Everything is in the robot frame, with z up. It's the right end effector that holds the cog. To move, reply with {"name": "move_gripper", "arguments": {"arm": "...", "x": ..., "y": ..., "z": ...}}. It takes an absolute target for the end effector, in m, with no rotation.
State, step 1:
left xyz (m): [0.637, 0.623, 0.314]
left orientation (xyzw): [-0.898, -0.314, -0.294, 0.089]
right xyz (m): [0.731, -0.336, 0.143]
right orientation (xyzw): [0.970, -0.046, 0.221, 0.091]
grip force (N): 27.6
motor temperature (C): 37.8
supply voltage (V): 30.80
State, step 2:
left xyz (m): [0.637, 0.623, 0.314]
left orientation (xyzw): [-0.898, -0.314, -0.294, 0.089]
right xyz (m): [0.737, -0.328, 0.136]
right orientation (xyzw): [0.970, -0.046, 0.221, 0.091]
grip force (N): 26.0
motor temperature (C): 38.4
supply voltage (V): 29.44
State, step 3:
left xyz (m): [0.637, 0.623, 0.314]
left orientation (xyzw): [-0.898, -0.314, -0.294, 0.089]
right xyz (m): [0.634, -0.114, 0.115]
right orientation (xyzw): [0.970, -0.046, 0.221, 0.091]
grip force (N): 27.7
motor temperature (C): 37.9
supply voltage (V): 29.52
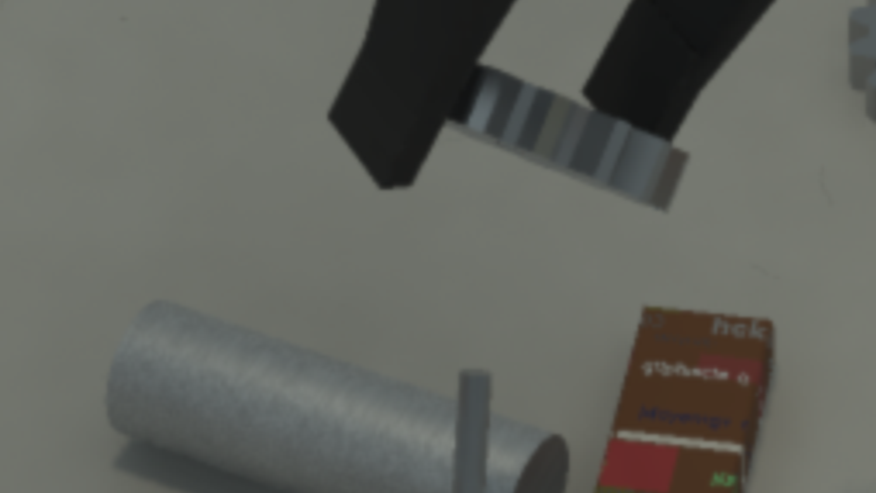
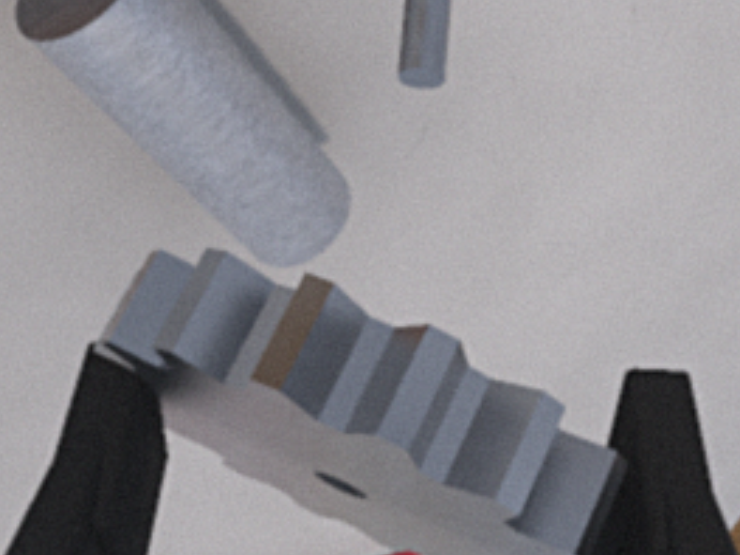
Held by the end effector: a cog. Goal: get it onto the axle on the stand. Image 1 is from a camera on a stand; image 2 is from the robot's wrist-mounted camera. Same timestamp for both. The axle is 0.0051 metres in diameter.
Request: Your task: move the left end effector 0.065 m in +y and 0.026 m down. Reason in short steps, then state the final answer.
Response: Now at [0.637, 0.623, 0.314]
Move by [0.000, 0.065, -0.026]
x: 0.637 + 0.000 = 0.637
y: 0.623 + 0.065 = 0.688
z: 0.314 - 0.026 = 0.288
Answer: {"name": "move_gripper", "arguments": {"arm": "left", "x": 0.637, "y": 0.688, "z": 0.288}}

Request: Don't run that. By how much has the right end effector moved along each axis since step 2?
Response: [-0.103, 0.214, -0.021]

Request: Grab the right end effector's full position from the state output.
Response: [0.634, -0.114, 0.115]
